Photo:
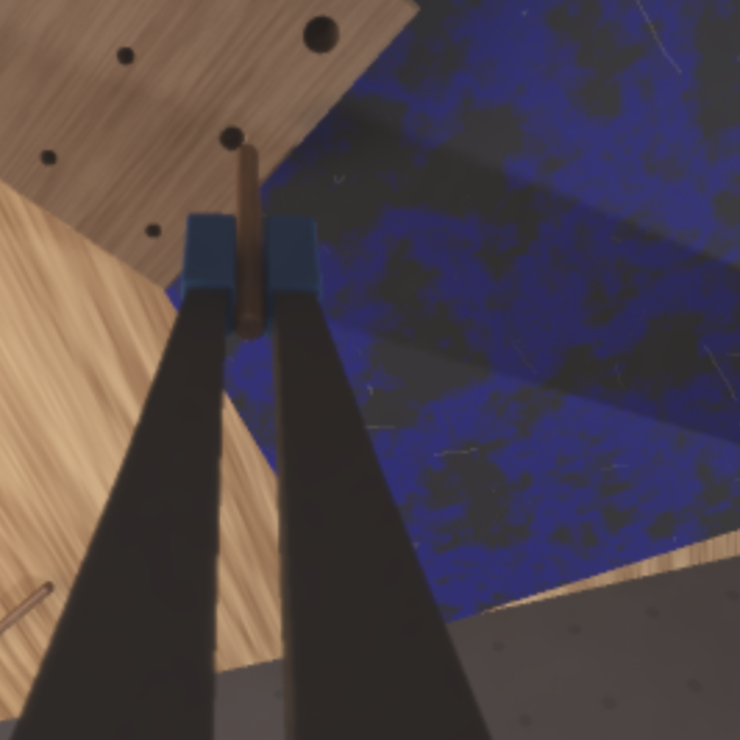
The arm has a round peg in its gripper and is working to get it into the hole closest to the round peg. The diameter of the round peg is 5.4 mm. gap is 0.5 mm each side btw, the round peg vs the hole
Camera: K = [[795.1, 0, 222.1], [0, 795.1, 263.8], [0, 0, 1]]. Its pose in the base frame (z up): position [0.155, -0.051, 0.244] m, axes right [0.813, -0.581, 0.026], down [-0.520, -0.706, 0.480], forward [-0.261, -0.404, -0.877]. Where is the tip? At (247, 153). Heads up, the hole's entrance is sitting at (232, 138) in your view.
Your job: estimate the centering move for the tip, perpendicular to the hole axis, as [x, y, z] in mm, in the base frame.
[-2.1, 2.6, 0.0]
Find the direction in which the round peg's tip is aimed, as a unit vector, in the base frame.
[0.07, 0.02, -1.00]
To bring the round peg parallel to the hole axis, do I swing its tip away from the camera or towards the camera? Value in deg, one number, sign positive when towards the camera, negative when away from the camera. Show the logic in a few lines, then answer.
If it were straight, the round peg would be seen about 21° from end-on
It's seen about 24° from end-on
Its rear end leans 24 - 21 = 3° away from the camera, so its tip points towards the camera
Final answer: -3
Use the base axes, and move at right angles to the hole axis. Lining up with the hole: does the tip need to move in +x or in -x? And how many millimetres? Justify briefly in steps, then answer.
Move right ≈ -3.1 mm, along [0.88, -0.47, 0.00]
Move away from the camera ≈ -1.3 mm, along [-0.47, -0.88, 0.00]
x: -3.1 × 0.88 + -1.3 × -0.47 = -2.1 mm
Final answer: 2.1 mm -x
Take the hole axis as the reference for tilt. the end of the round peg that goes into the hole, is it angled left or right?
right
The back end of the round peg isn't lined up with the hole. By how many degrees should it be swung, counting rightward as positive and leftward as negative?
+3°
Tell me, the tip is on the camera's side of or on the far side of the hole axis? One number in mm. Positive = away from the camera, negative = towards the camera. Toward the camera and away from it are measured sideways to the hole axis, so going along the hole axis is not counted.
1.3
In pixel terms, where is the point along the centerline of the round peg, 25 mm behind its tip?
(247, 201)
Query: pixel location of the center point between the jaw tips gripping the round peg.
(249, 240)
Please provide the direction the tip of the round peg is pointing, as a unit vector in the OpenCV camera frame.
[0.02, -0.52, 0.85]
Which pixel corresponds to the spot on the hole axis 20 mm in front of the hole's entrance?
(235, 168)
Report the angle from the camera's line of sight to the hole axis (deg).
20
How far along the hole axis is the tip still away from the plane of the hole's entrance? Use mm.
8.0 mm
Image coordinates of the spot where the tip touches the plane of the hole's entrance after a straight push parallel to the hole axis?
(245, 142)
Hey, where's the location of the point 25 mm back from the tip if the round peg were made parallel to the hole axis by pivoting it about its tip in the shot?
(253, 195)
